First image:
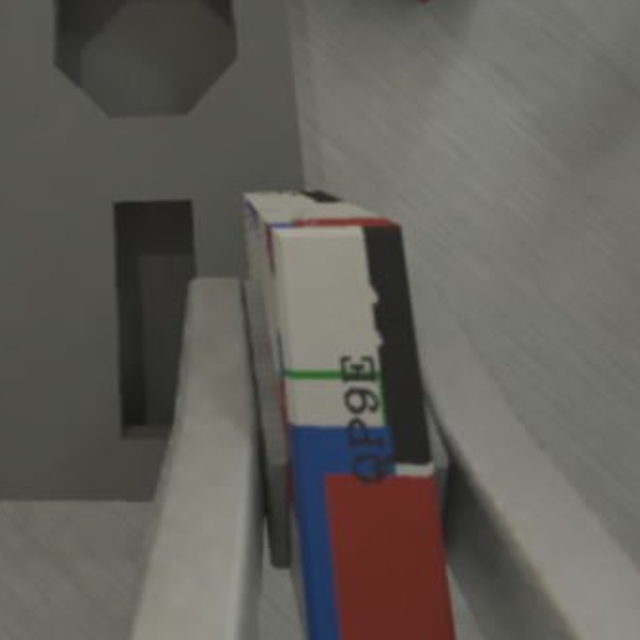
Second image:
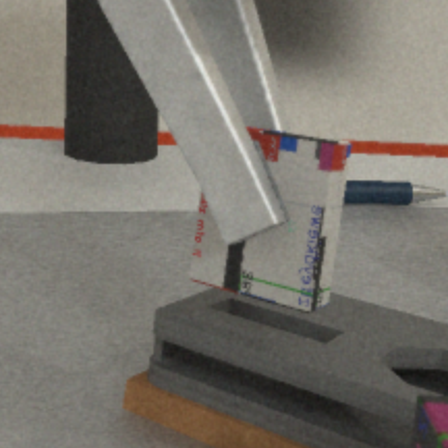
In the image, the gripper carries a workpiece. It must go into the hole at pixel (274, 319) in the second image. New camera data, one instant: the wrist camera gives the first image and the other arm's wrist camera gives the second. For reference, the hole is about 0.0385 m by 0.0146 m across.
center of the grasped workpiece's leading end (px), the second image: (256, 293)
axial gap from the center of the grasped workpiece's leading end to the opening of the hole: 1.29 cm
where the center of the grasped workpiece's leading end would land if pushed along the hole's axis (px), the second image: (250, 338)
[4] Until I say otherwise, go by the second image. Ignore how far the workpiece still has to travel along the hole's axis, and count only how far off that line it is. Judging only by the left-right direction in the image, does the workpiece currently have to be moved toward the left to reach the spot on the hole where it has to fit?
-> No
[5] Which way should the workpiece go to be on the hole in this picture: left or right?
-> right
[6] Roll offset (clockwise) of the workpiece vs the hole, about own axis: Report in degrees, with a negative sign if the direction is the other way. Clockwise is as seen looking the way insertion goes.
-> 0.0
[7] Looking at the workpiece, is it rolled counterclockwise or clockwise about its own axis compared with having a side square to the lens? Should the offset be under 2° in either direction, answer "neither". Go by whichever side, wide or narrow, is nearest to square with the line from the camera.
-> clockwise
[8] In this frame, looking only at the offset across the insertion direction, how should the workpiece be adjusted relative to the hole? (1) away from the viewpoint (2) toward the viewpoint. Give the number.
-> 1
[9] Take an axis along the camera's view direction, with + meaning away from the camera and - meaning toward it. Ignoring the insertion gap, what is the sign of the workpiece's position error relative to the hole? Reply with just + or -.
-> -
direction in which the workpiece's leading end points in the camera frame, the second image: [-0.12, 0.99, 0.08]
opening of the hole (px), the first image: (157, 315)
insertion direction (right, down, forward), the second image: [-0.11, 0.99, 0.12]
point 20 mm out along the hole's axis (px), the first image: (154, 349)
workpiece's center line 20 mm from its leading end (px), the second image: (266, 222)
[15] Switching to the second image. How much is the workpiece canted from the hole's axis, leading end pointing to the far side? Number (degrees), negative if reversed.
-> -2.3
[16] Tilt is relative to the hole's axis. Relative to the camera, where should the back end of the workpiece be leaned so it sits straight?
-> Toward the camera
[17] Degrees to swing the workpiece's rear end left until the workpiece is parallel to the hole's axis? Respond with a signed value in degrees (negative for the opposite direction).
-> 0.5
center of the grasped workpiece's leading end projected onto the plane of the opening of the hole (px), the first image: (279, 295)
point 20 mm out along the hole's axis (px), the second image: (283, 254)
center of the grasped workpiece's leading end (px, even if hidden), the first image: (292, 313)
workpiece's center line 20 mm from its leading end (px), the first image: (314, 353)
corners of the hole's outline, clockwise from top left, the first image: (112, 201), (191, 199), (207, 439), (120, 439)
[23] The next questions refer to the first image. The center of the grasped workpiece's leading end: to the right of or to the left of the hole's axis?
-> right
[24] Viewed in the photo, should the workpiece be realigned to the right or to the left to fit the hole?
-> Left
